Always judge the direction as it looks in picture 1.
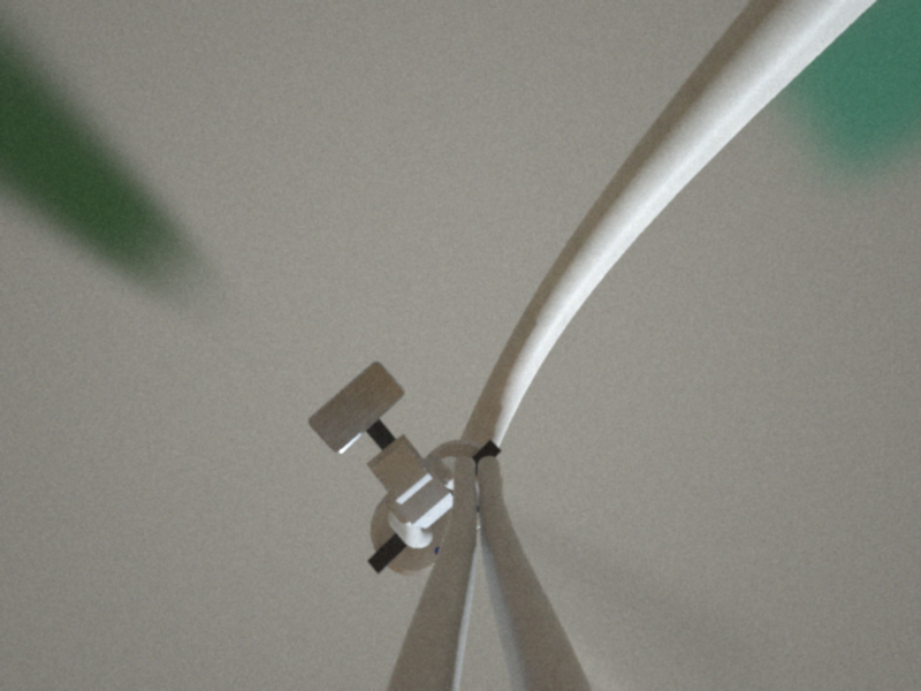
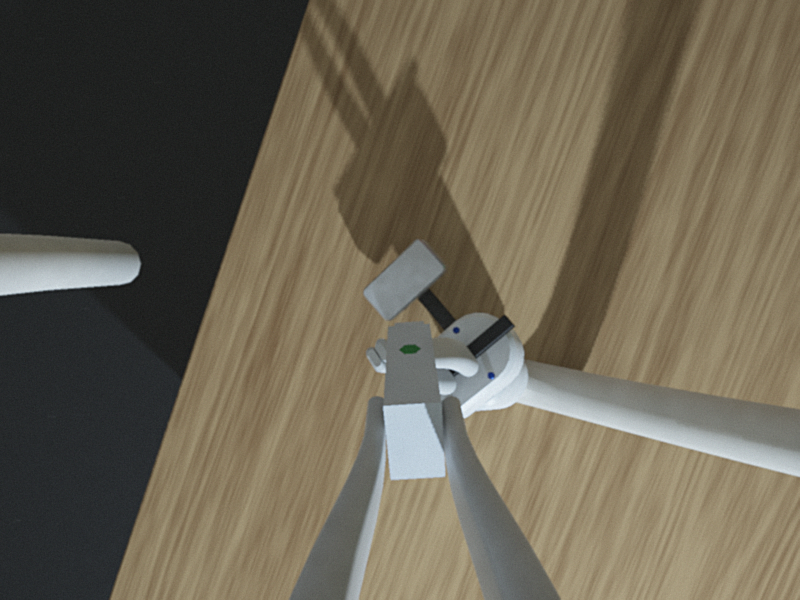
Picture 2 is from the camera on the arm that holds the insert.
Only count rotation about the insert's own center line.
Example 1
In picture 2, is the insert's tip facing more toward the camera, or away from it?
Away
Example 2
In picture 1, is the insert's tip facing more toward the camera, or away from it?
Toward
